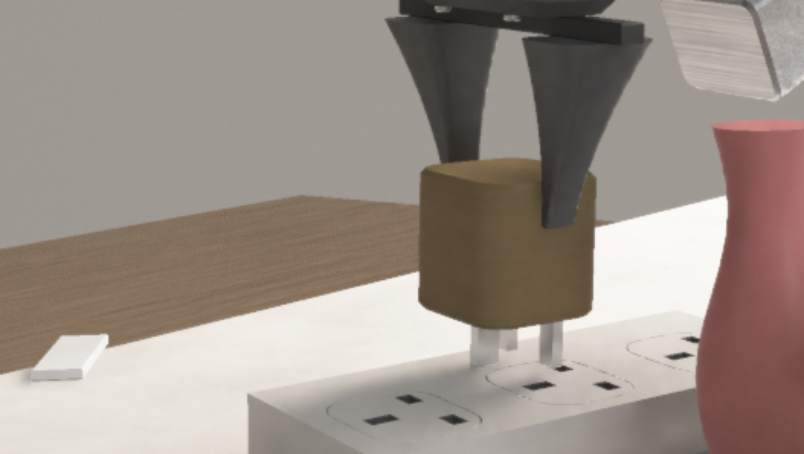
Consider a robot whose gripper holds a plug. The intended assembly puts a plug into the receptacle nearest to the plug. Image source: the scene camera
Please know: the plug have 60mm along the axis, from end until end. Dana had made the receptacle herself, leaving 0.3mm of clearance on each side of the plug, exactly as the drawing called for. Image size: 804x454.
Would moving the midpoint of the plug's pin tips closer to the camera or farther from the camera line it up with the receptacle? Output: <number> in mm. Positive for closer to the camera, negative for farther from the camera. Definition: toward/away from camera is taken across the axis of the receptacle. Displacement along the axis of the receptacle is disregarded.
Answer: 8.3
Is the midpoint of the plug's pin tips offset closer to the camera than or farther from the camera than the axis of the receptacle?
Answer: Farther
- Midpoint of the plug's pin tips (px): (503, 361)
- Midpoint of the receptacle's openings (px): (558, 381)
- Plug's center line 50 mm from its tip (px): (507, 201)
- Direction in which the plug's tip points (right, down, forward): [-0.01, 0.99, 0.14]
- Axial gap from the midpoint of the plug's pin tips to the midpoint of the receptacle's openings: 3.3 mm
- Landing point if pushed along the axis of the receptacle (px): (503, 372)
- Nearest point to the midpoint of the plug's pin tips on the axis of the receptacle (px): (559, 371)
